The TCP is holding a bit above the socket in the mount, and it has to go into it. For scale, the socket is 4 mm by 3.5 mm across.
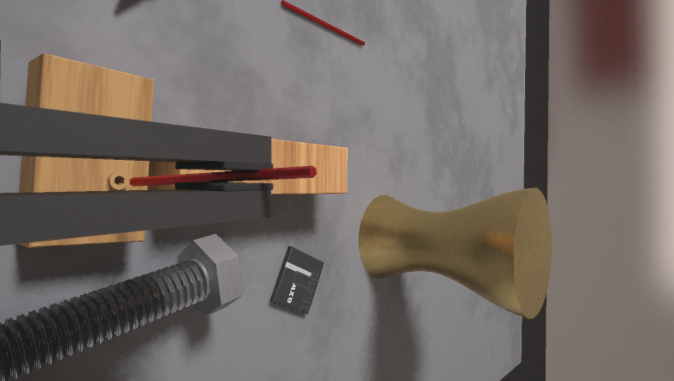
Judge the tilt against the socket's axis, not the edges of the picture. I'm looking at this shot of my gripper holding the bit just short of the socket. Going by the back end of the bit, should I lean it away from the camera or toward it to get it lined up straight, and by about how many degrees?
Toward the camera, 9°
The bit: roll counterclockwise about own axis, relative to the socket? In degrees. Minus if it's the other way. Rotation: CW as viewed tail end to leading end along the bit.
3
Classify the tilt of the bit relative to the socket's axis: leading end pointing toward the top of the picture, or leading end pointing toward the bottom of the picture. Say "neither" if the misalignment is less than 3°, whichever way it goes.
neither
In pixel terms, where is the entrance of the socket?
[119, 180]
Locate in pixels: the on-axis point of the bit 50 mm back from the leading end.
[232, 176]
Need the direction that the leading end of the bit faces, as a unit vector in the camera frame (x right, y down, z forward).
[-0.85, 0.04, 0.52]
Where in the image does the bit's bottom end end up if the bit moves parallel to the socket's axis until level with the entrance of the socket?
[119, 181]
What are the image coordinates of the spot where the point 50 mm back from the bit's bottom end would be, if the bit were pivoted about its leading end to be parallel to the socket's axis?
[211, 182]
